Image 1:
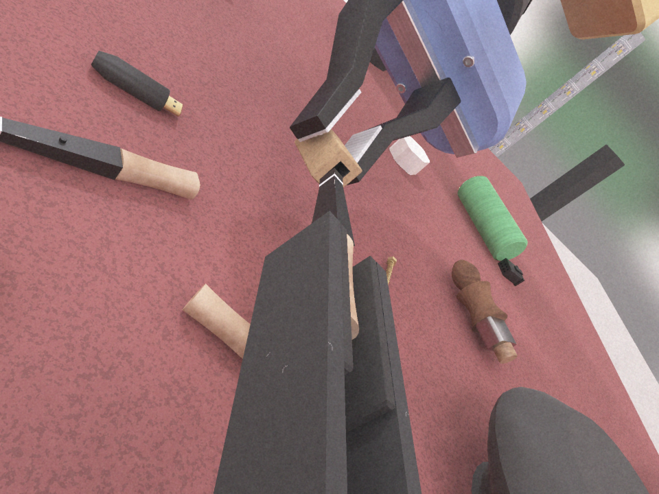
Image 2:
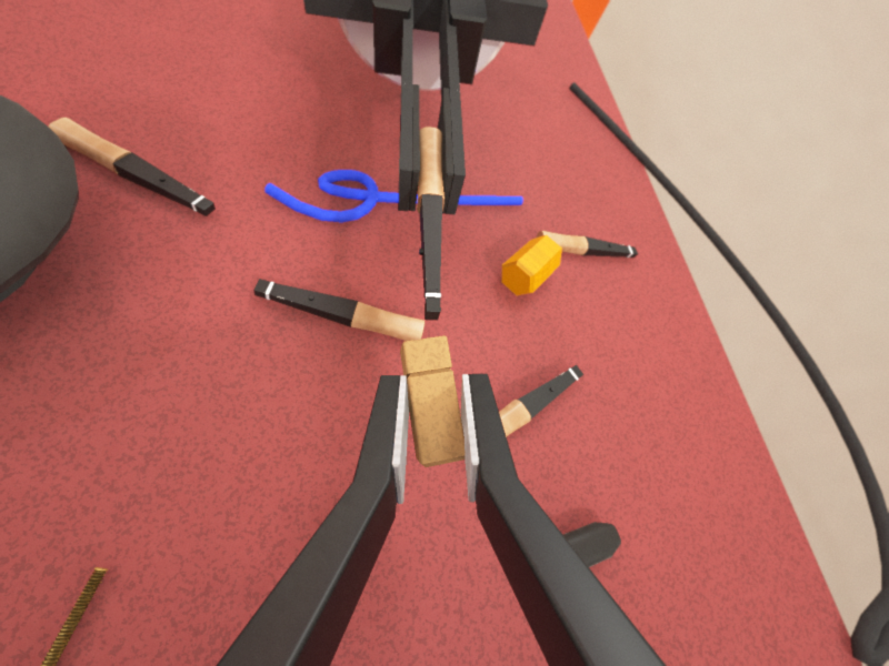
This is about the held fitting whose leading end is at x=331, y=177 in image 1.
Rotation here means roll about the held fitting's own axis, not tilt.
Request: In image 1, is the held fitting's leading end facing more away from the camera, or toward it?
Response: Away
